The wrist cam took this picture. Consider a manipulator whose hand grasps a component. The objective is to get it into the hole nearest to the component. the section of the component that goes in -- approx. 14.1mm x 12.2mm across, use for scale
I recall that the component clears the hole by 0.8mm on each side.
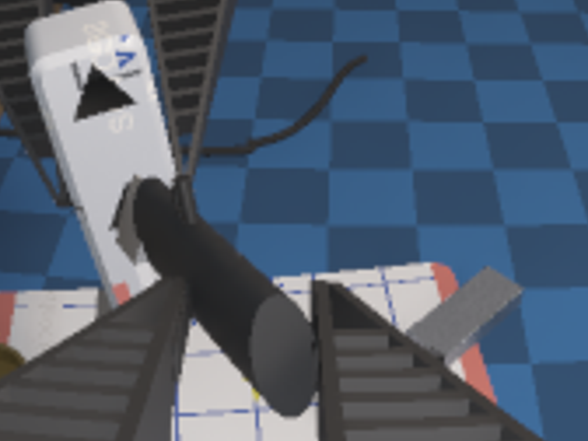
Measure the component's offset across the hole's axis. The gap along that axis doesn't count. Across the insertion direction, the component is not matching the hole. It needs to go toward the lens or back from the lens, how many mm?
Back from the lens, 3.1 mm.
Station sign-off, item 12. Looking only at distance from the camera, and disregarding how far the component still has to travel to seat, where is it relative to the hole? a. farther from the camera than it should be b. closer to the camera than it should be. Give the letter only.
b
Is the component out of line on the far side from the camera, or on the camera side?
On the camera side, 3.1 mm.
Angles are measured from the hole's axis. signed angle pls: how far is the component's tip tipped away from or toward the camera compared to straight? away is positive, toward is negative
+17°
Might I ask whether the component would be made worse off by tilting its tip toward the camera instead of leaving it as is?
No
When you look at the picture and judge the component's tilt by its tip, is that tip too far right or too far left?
The tip is too far left.
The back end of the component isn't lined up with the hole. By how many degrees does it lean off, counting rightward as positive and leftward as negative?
+10°
